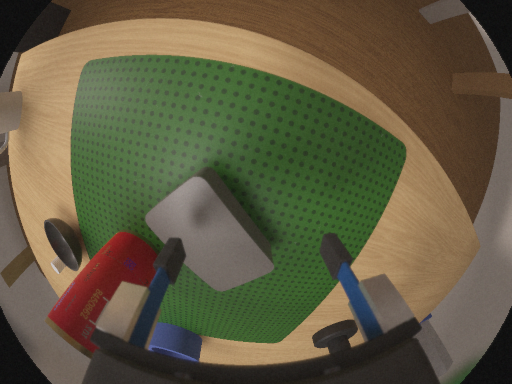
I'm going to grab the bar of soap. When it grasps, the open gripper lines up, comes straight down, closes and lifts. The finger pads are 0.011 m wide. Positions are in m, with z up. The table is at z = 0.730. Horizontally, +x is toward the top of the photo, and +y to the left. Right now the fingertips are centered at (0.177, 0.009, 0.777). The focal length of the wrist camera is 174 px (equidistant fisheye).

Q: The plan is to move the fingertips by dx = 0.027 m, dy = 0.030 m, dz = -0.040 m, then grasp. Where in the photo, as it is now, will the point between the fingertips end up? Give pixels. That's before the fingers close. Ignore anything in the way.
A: (207, 178)

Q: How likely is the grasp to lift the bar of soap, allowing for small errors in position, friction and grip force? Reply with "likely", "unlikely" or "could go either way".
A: unlikely

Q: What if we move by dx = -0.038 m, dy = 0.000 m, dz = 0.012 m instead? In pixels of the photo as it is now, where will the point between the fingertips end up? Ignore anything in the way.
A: (253, 305)
